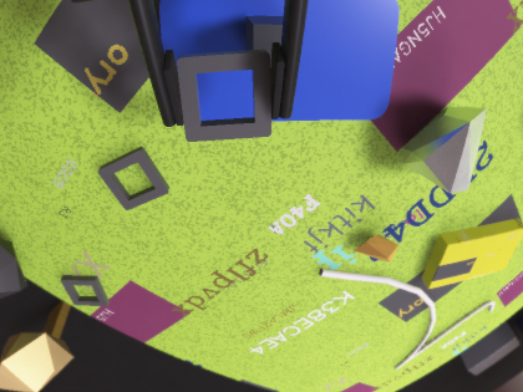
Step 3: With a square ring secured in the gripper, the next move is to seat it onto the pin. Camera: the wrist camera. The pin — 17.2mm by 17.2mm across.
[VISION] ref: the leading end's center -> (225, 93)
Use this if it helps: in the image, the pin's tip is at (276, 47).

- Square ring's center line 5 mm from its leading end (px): (226, 98)
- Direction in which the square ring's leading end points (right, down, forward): [-0.04, -0.47, 0.88]

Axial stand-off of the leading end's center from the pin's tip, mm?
Unclear from nearly end-on: roughly 2 to 16 mm. A look from the side would settle it.
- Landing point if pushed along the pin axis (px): (225, 86)

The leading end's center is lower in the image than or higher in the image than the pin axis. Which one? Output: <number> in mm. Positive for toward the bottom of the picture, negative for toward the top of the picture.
15

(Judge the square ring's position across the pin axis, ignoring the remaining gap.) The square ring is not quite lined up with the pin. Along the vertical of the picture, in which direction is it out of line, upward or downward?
Downward

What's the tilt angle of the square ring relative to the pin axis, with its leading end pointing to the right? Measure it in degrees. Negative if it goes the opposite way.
0.1

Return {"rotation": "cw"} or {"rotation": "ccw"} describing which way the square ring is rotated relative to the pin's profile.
{"rotation": "ccw"}
